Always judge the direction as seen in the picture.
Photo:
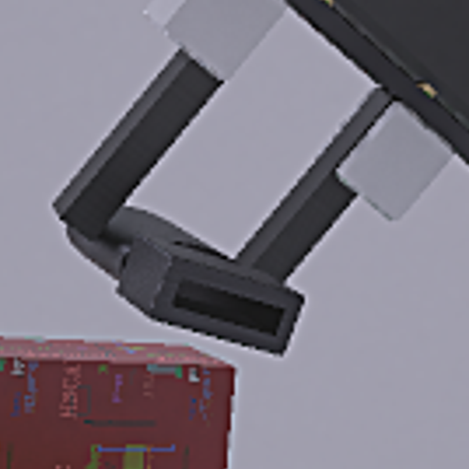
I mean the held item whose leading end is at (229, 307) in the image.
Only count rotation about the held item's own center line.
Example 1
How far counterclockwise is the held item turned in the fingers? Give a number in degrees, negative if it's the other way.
17.4
